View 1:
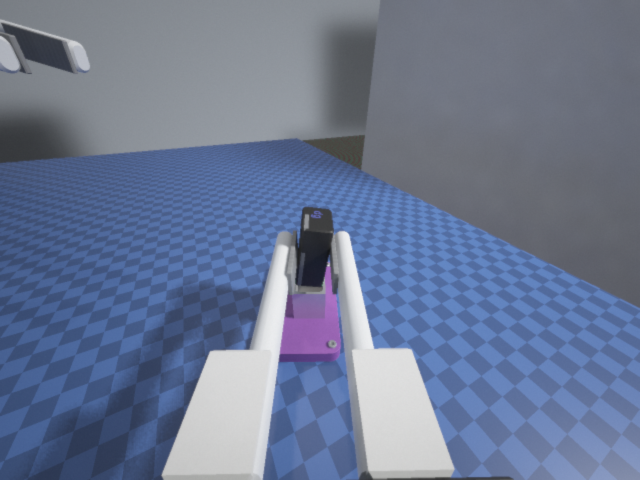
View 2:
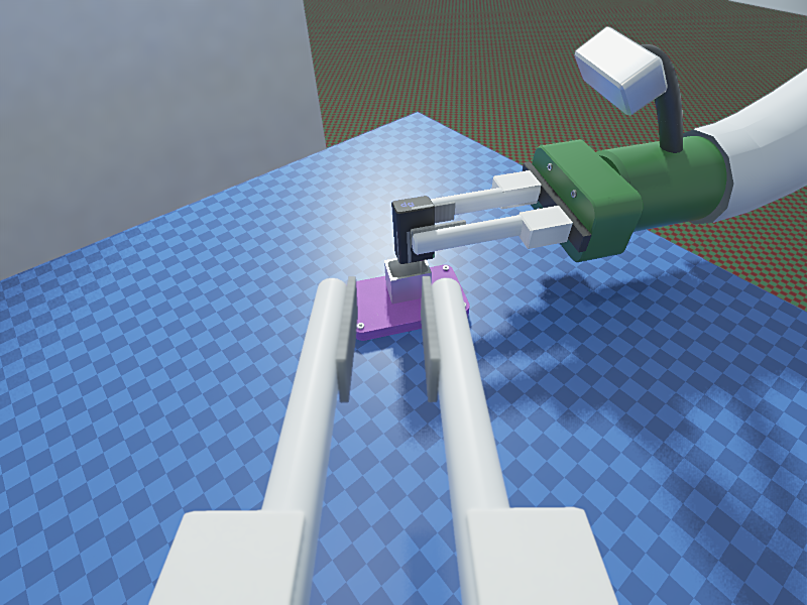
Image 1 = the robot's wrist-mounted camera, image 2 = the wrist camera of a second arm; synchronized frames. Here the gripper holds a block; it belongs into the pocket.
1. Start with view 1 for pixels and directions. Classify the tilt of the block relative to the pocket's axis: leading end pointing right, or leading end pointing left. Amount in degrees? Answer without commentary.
left, 7.3 degrees

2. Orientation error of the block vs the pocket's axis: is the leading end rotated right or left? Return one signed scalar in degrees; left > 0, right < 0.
7.3

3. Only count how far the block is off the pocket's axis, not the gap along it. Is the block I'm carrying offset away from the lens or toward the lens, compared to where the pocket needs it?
It's offset toward the lens.

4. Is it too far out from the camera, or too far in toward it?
Too far in toward the camera, 5 mm.
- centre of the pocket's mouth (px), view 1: (309, 277)
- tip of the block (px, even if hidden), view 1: (309, 272)
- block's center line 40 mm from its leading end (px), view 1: (317, 219)
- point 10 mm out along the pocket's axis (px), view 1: (309, 266)
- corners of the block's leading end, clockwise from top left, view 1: (298, 259), (320, 261), (321, 287), (295, 285)
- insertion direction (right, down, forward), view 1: [-0.01, 0.82, 0.57]
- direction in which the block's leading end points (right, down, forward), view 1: [-0.14, 0.81, 0.57]
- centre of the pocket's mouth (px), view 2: (407, 266)
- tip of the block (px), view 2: (414, 255)
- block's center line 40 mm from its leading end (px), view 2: (412, 204)
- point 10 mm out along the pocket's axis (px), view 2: (407, 256)
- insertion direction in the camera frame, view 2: [0.02, 0.68, 0.73]
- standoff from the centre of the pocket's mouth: 0.009 m
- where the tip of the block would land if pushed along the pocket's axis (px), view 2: (414, 265)
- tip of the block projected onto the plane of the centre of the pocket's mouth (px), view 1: (309, 282)
